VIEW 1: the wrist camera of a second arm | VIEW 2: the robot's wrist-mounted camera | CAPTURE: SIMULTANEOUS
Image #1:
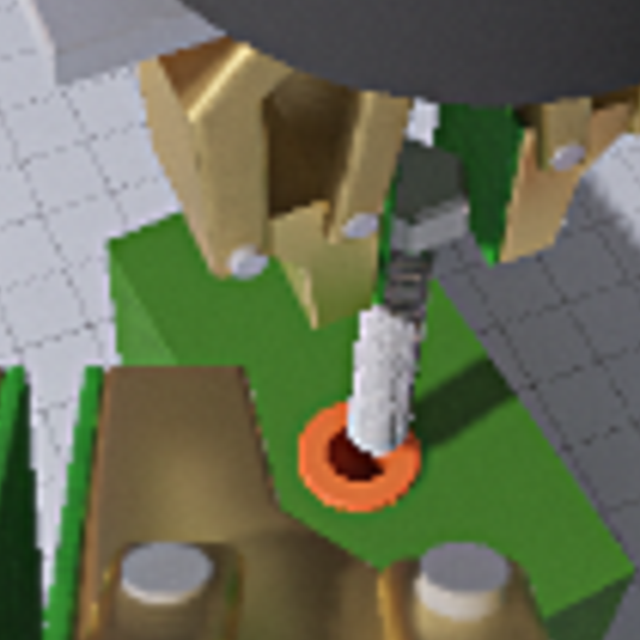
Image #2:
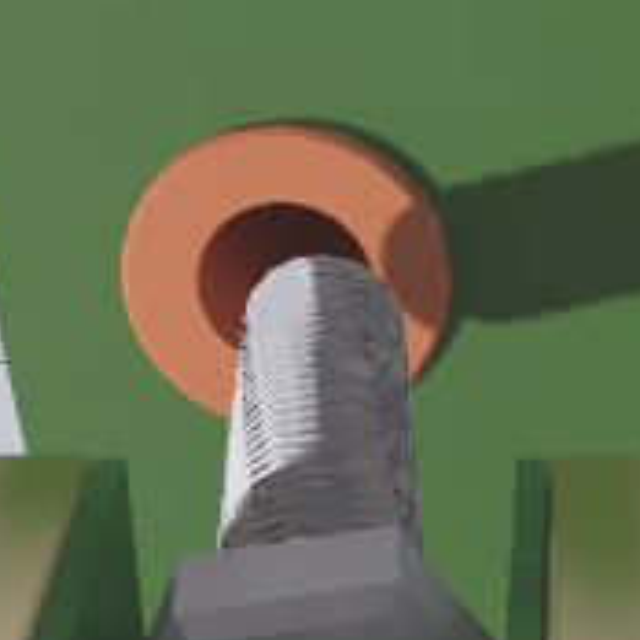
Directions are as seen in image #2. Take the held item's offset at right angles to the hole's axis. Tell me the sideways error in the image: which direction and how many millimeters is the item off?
Right, 3 mm
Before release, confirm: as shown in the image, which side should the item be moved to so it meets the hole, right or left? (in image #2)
Left
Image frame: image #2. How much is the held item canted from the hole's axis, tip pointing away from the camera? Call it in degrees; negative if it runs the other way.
6.9
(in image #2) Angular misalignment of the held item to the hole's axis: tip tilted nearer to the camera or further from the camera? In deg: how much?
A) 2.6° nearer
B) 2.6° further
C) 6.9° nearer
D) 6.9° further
D
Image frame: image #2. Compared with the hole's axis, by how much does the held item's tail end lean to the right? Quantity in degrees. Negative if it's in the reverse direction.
2.5
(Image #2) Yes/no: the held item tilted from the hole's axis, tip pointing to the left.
Yes
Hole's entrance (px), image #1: [359, 453]
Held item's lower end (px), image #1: [377, 430]
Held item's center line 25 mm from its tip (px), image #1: [391, 330]
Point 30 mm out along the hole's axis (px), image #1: [370, 355]
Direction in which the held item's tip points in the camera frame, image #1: [-0.02, 0.60, 0.80]
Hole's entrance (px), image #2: [285, 285]
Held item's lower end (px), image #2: [323, 331]
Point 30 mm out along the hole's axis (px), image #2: [239, 514]
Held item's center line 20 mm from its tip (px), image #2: [321, 448]
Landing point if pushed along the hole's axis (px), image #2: [330, 290]
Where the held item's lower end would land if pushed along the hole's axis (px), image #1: [375, 449]
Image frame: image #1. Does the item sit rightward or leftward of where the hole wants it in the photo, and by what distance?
Rightward, 3 mm
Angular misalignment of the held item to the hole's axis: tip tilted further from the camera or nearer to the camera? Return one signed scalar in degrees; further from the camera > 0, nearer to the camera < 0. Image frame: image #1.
-7.3
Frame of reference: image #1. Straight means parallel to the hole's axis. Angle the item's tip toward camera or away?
away
